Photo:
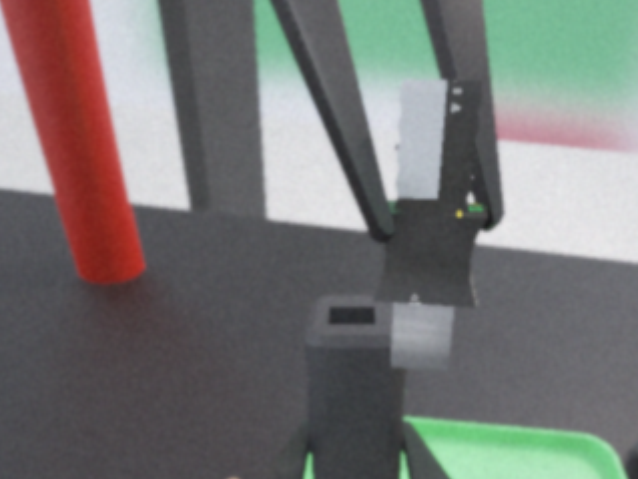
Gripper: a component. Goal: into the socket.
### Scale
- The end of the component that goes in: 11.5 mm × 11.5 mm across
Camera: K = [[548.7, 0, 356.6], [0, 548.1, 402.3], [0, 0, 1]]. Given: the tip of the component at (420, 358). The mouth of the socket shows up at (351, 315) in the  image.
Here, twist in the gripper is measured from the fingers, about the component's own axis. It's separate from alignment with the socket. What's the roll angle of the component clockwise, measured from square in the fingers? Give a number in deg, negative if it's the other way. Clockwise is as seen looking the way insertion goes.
31.6
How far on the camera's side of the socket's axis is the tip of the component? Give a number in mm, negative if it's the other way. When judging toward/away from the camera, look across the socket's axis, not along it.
24
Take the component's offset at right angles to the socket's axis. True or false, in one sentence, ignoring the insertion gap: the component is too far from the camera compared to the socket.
False, it is not too far from the camera.
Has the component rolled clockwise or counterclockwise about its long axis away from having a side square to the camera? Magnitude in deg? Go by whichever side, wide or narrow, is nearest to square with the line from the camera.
Clockwise, 2.0°
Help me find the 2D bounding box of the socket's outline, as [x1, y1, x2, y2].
[326, 306, 376, 324]
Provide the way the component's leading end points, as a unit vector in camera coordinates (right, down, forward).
[-0.01, 0.86, 0.51]
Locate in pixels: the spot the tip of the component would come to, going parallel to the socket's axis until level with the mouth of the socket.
(420, 359)
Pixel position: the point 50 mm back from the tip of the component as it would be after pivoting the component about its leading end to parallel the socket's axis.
(438, 89)
